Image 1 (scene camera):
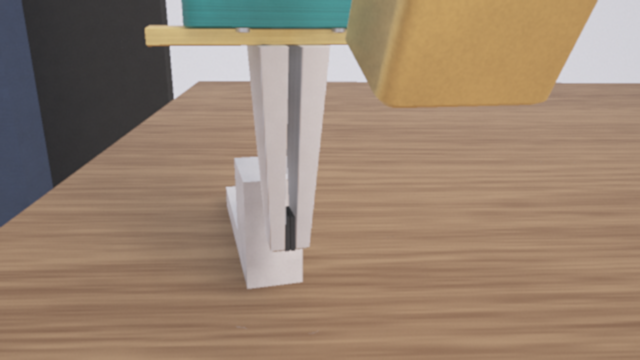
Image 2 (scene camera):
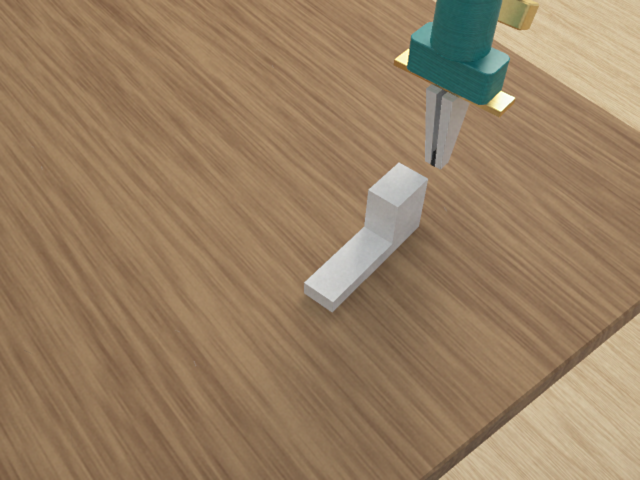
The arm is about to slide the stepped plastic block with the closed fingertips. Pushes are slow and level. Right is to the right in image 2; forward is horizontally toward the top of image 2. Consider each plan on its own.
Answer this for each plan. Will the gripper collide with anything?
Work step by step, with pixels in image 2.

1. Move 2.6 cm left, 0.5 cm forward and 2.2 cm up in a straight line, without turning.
Path of the gripper's tip: (436, 162) to (409, 138)
Height above the table: 4.1 cm to 6.3 cm
Nothing is in the way.
Answer: No.

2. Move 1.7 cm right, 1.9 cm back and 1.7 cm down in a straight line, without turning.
Path of the gripper's tip: (436, 162) to (454, 192)
Height above the table: 4.1 cm to 2.4 cm
Nothing is in the way.
Answer: No.

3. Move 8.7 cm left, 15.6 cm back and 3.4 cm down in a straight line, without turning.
Path of the gripper's tip: (436, 162) to (337, 334)
Height above the table: 4.1 cm to 0.7 cm
After 3.0 cm, a finger hits the stepped plastic block at (422, 175).
Answer: Yes.

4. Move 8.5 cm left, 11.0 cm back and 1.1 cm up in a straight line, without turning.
Path of the gripper's tip: (436, 162) to (340, 250)
Height above the table: 4.1 cm to 5.2 cm
After 3.0 cm, a finger hits the stepped plastic block at (422, 176).
Answer: Yes.

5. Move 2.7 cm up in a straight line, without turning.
Path of the gripper's tip: (436, 162) to (441, 138)
Height above the table: 4.1 cm to 6.9 cm
Nothing is in the way.
Answer: No.
